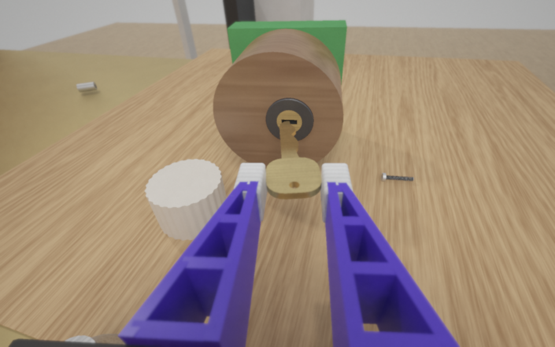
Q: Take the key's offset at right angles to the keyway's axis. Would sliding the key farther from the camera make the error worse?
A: No

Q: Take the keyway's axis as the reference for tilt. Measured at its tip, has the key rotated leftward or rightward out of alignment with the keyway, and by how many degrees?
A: Leftward, 10°
